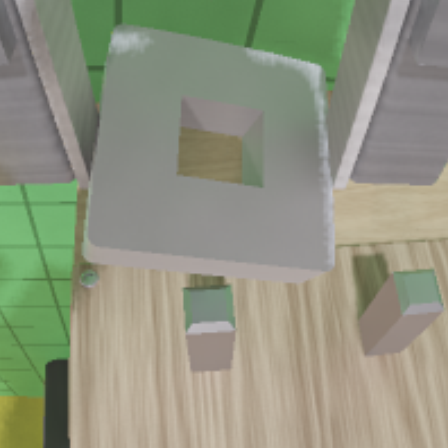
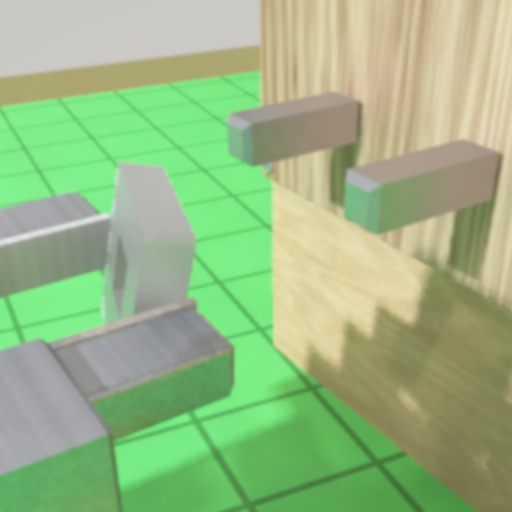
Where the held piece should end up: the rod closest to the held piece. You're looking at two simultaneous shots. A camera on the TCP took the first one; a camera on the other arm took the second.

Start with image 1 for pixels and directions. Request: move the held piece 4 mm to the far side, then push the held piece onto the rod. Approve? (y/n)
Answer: No. That move goes the wrong way. Swing the held piece's rear end 17 deg left and 13 deg to the far side, pivoting on its leading end. Roll it 4 deg counterclockwise, as seen from its rear end. Move the held piece 4 mm to the near side. Then guide it straight on.
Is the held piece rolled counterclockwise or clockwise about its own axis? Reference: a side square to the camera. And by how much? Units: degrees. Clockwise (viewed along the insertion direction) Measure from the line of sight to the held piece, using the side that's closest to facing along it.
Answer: counterclockwise, 30 deg
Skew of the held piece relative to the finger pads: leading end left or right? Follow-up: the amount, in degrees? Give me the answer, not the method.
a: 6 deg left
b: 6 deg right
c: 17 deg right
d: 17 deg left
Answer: d
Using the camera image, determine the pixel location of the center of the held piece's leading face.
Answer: [204, 166]
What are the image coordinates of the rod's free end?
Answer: [208, 305]
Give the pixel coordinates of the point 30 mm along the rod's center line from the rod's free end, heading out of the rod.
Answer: [207, 231]
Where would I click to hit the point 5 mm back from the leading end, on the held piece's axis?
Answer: [215, 150]
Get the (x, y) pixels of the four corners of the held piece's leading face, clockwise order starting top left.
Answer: [106, 56], [300, 93], [306, 284], [81, 262]
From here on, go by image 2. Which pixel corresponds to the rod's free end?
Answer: [355, 204]
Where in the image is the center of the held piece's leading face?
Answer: [165, 279]
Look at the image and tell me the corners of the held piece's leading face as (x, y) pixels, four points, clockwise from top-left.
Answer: [163, 164], [198, 240], [168, 400], [141, 308]
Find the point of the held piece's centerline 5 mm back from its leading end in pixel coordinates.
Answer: [137, 277]
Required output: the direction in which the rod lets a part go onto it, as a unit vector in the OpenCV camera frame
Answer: [0.85, -0.33, 0.42]
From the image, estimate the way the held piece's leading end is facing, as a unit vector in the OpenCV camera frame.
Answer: [0.94, 0.01, 0.33]
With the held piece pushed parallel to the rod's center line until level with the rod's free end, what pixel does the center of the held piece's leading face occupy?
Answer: [354, 222]
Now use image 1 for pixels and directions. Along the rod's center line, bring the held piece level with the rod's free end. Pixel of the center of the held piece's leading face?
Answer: [206, 288]
